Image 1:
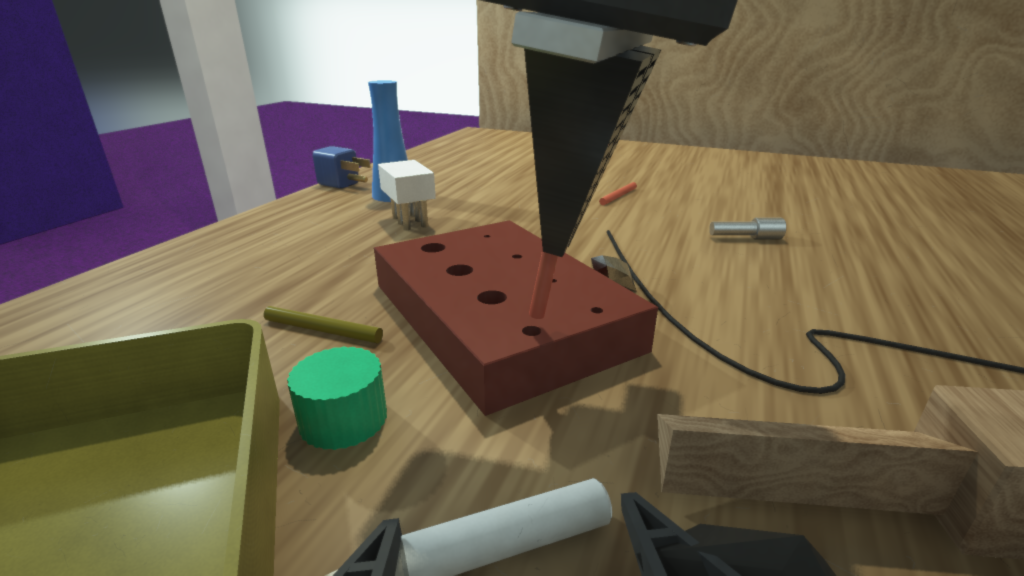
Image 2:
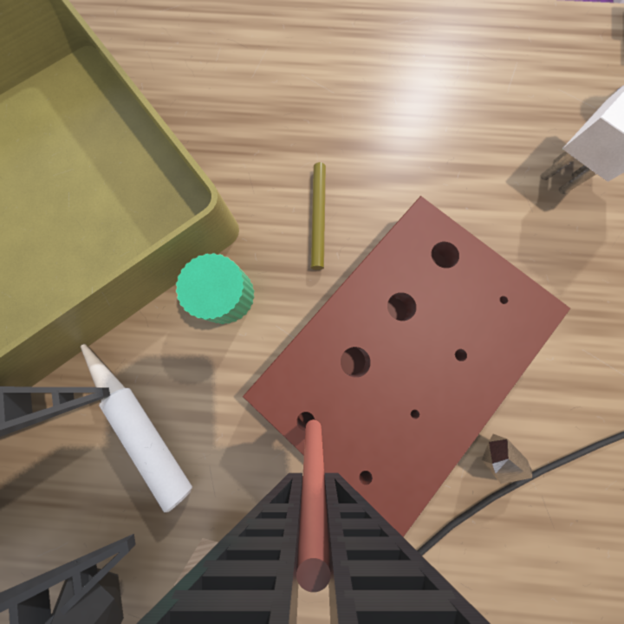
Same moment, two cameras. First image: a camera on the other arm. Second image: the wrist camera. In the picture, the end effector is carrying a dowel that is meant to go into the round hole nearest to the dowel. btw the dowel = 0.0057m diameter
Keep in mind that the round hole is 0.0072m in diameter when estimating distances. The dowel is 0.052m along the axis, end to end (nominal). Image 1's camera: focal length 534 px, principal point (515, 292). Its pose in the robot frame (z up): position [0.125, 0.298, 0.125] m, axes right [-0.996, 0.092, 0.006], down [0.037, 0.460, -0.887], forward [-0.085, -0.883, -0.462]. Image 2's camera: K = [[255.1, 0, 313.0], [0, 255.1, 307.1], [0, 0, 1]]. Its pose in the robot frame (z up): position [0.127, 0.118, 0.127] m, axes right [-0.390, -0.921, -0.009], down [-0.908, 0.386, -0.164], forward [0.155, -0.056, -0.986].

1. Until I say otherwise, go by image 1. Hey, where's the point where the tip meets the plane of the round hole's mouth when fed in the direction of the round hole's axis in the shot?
(536, 327)
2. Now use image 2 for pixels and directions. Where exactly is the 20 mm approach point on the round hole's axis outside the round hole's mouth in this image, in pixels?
(303, 438)
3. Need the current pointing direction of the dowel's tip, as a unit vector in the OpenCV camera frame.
[0.00, 0.00, 1.00]
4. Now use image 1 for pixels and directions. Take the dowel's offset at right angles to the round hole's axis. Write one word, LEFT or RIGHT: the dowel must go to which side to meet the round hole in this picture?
LEFT
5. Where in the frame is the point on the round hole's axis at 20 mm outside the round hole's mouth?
(532, 281)
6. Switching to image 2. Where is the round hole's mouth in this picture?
(305, 421)
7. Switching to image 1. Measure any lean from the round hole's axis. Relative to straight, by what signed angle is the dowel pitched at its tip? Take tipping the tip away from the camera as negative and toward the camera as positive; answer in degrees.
-2.0°
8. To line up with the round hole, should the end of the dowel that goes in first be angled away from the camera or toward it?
toward
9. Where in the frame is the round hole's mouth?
(531, 330)
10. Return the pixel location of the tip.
(536, 314)
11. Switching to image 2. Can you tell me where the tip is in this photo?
(313, 427)
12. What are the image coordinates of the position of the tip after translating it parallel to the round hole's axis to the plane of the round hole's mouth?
(313, 423)
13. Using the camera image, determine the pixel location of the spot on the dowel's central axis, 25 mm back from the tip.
(313, 471)
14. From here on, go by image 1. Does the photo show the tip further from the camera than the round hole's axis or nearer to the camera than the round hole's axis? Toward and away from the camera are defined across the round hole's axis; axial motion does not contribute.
Further
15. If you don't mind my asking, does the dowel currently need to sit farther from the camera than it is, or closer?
closer
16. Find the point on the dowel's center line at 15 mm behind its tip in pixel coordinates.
(544, 279)
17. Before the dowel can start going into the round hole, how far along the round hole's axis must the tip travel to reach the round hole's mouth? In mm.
5.3 mm
